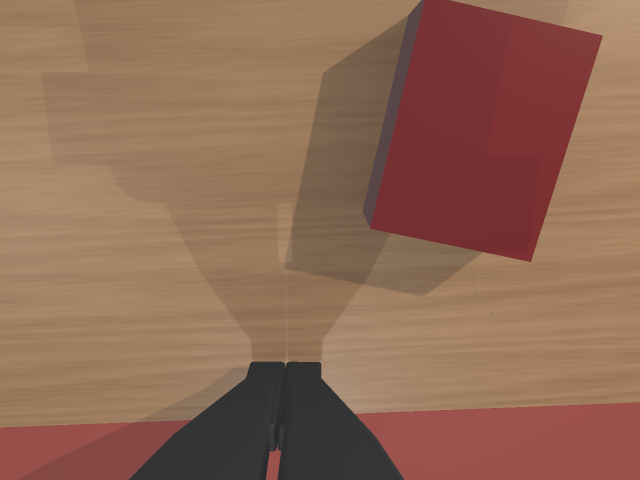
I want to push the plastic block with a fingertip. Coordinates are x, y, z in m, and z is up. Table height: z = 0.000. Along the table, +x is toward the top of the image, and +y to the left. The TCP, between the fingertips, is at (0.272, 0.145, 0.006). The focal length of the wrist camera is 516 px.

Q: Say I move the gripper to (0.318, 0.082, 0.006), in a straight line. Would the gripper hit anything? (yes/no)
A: yes
